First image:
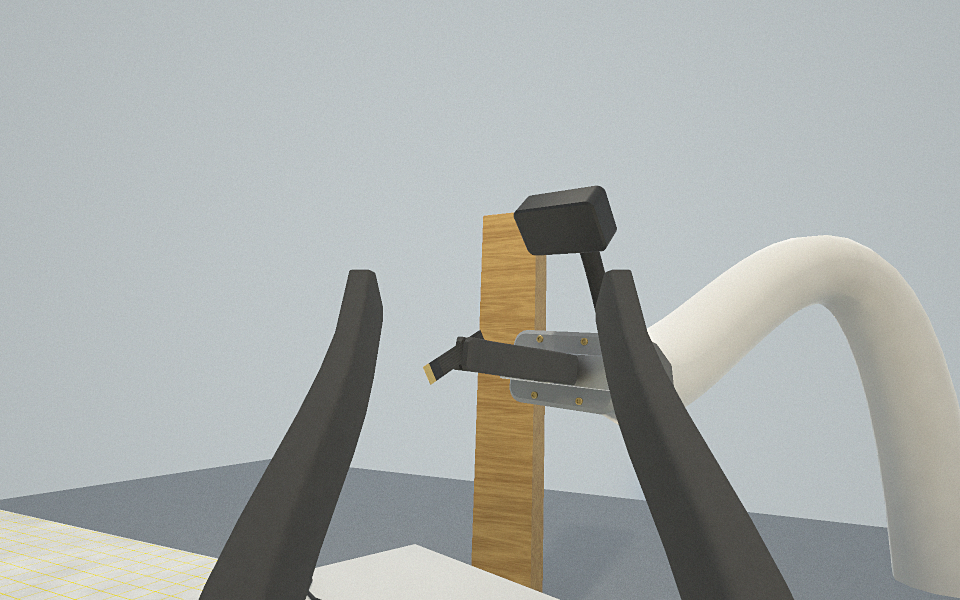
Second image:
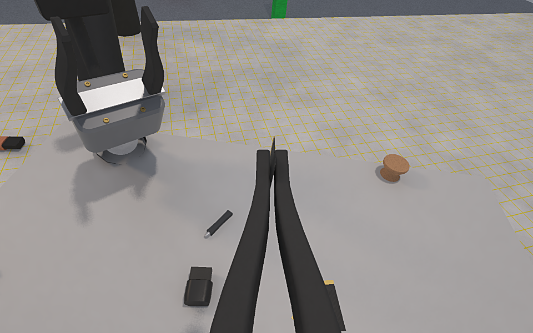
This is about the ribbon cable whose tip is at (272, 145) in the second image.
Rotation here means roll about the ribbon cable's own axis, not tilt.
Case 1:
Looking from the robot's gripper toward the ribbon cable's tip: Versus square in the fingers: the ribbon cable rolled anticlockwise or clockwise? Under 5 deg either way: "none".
Clockwise

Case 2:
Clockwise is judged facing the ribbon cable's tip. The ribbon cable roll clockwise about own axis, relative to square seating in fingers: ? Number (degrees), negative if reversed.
-12

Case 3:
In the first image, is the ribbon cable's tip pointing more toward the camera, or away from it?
Toward

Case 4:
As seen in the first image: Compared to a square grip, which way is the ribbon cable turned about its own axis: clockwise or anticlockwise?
Anticlockwise

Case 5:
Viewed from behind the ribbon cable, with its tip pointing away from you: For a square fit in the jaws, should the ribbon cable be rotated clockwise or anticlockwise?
Anticlockwise
